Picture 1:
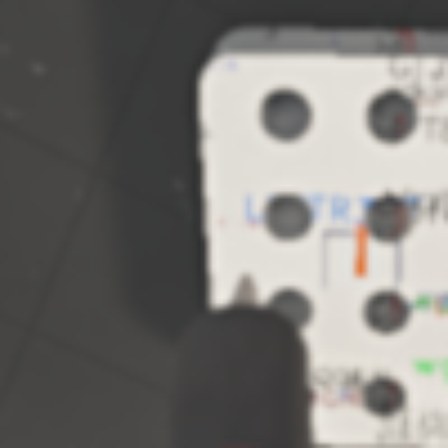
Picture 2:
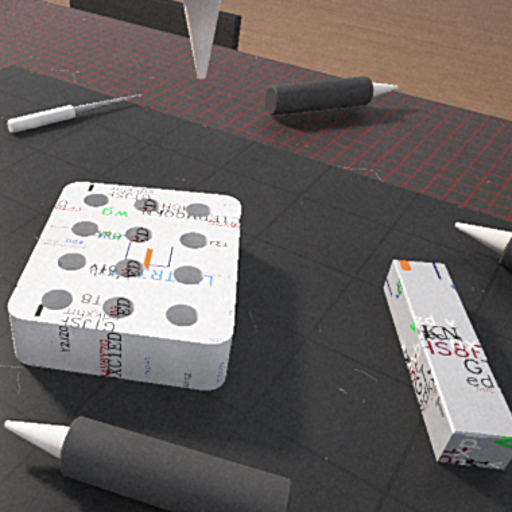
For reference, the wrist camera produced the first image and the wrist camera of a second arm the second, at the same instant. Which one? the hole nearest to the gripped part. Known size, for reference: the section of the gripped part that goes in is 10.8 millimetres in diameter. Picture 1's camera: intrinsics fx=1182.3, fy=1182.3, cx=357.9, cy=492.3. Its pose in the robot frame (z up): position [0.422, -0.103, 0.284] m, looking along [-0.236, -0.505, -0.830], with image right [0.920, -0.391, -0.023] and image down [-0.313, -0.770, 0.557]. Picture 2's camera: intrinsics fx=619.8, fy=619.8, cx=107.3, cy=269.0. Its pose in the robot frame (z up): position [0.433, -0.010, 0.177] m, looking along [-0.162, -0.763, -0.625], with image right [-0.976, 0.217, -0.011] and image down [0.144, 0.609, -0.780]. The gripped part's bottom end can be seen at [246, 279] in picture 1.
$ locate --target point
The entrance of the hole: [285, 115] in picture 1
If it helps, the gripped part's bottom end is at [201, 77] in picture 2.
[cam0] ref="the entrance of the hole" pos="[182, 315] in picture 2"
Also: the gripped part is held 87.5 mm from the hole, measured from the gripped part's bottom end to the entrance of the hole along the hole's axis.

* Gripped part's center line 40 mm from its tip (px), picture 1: [241, 426]
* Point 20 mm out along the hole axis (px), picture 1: [278, 143]
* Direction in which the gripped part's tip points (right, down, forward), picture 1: [-0.06, -0.62, 0.78]
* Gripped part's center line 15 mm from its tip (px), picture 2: [202, 19]
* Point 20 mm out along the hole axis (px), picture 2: [186, 271]
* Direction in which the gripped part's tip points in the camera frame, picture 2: [0.08, 0.83, 0.55]
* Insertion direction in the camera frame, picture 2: [0.01, 0.78, 0.63]
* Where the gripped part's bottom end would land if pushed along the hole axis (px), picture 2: [181, 314]
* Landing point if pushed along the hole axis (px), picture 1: [287, 116]
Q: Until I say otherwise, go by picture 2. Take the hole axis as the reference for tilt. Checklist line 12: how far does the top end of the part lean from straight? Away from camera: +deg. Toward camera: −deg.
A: 5°
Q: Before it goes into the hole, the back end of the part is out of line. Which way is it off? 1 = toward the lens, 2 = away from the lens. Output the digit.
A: 2
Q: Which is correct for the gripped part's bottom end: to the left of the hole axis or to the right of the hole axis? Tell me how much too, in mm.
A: Left, 0.4 mm
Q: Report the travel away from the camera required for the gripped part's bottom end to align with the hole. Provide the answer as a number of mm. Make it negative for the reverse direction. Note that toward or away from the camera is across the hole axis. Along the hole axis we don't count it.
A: -0.3
